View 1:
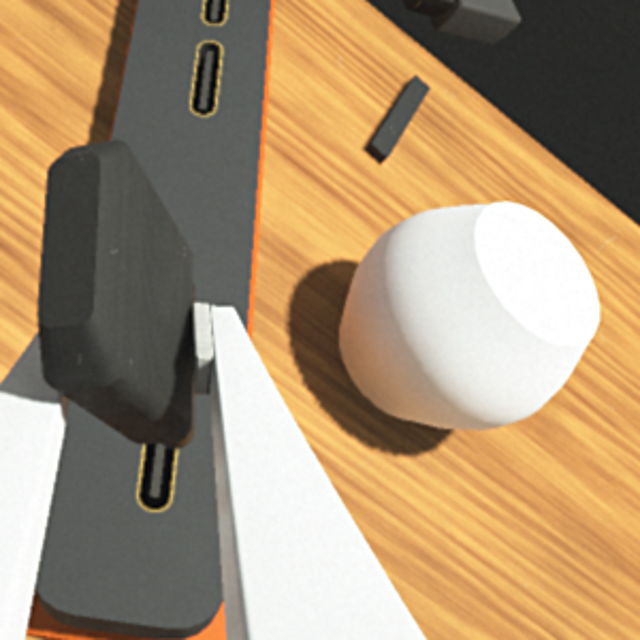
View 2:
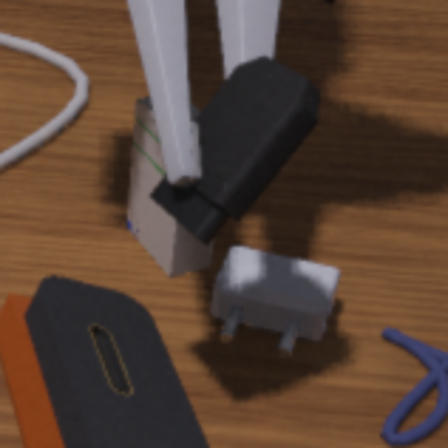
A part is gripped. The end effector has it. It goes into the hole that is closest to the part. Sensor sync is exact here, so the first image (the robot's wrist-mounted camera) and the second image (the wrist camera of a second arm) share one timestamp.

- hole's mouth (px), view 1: (161, 442)
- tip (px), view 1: (177, 359)
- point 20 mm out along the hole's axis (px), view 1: (166, 401)

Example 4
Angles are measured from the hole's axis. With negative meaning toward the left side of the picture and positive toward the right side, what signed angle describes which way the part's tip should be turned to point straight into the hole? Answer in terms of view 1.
-18°

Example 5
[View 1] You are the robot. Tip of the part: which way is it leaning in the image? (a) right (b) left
a
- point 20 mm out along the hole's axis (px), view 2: (141, 305)

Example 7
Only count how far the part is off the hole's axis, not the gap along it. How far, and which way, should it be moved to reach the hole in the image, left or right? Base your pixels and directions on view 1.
1 mm left

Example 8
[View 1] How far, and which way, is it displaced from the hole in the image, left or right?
1 mm right
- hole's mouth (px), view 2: (110, 358)
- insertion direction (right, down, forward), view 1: [-0.02, 0.51, 0.86]

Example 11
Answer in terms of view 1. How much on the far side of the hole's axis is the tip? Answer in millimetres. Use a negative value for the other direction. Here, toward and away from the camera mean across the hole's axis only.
-5
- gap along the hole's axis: 45 mm
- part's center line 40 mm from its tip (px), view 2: (274, 95)

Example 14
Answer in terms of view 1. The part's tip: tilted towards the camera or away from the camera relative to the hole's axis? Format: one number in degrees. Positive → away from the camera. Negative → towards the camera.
14

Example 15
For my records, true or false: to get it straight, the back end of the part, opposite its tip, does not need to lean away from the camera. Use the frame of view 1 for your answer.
False
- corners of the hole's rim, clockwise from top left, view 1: (154, 380), (183, 383), (168, 511), (137, 506)

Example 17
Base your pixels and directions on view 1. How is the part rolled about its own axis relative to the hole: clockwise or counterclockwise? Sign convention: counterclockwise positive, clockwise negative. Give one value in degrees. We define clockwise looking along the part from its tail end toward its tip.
4

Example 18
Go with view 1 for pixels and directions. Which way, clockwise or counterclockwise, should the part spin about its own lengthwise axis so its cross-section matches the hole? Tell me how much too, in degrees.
clockwise, 4°
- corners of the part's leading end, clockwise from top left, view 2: (145, 194), (159, 205), (210, 249), (195, 237)
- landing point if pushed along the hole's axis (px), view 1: (162, 464)
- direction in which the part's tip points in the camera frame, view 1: [0.32, 0.32, 0.89]
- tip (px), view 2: (177, 220)
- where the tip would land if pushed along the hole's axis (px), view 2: (103, 347)
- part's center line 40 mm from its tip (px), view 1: (90, 261)
